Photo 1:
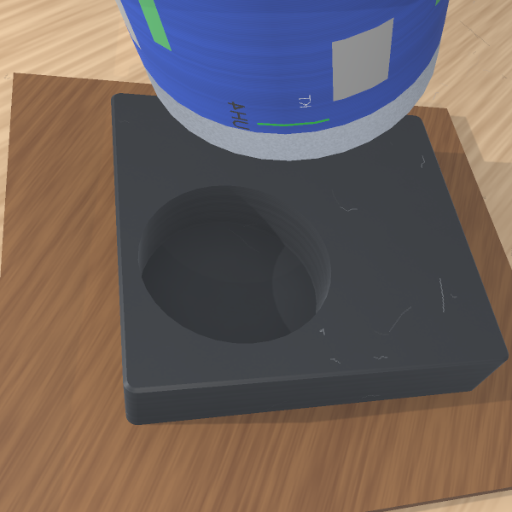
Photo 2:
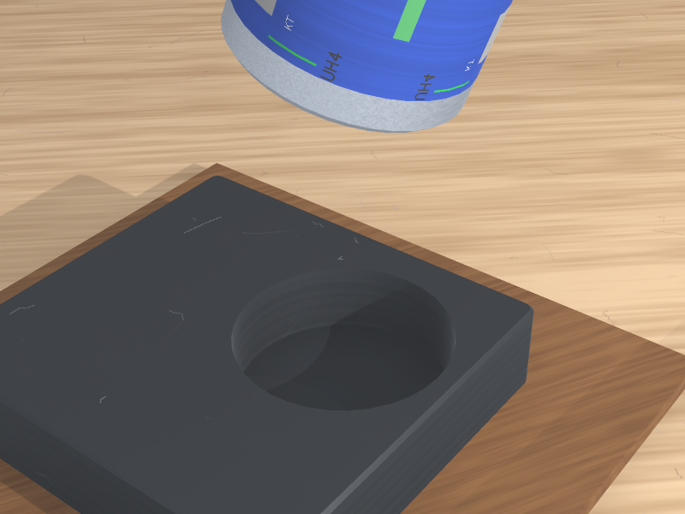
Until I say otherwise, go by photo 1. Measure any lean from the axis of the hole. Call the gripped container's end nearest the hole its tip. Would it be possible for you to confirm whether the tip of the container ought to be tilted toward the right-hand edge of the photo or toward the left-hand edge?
It ought to be tilted toward the left-hand edge.
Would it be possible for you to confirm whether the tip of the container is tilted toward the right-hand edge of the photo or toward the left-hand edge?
It is tilted toward the right-hand edge.
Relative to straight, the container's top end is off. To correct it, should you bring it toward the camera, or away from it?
away
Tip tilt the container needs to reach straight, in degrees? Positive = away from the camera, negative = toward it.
-13°
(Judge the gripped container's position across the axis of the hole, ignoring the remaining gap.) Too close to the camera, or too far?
Too close.
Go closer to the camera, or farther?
Farther.
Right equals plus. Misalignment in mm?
1 mm
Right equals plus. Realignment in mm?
-1 mm
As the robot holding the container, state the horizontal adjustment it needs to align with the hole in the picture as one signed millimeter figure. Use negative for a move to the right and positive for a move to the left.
+1 mm
